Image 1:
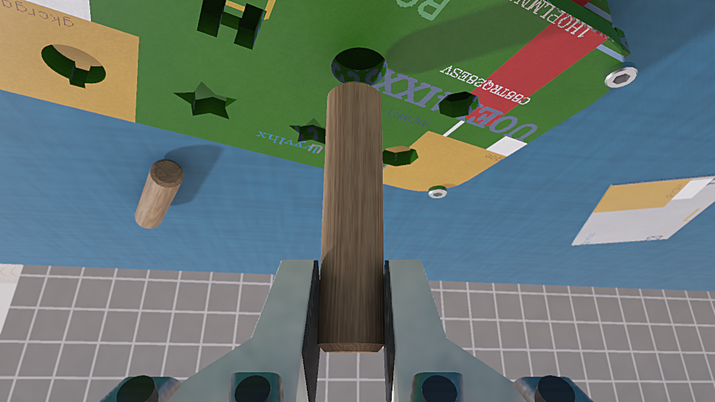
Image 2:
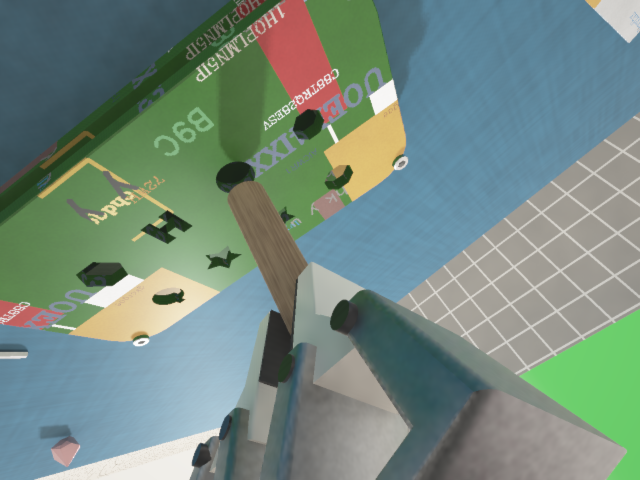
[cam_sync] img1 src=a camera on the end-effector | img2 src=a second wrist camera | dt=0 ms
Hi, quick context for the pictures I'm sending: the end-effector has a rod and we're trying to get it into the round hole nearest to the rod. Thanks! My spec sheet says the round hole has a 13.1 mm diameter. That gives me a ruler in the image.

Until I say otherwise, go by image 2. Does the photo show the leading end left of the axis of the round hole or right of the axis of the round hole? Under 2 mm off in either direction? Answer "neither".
neither
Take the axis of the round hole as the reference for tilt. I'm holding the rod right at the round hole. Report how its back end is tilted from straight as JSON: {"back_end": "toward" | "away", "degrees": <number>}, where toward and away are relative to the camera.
{"back_end": "away", "degrees": 2.5}
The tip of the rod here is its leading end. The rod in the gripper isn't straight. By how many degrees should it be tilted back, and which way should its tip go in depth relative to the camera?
2.5°, tip away from the camera
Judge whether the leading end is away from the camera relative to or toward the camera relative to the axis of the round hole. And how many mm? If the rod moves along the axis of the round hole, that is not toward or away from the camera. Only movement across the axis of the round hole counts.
away, 2 mm
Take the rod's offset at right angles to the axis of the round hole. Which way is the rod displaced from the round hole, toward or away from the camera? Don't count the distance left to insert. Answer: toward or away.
away
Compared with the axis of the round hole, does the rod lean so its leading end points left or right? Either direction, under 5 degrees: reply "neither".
neither
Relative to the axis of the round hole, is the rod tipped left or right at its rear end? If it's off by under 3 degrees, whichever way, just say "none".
none
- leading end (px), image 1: [354, 94]
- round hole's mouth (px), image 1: [359, 68]
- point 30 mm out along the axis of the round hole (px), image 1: [358, 182]
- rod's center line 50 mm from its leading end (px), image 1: [351, 315]
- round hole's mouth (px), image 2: [235, 178]
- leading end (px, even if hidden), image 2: [244, 193]
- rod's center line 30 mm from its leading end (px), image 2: [281, 263]
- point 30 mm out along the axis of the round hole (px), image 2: [265, 244]
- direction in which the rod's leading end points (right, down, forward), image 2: [-0.46, -0.74, 0.49]
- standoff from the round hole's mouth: 6 mm
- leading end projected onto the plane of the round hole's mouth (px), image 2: [239, 181]
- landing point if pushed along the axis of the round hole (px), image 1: [354, 74]
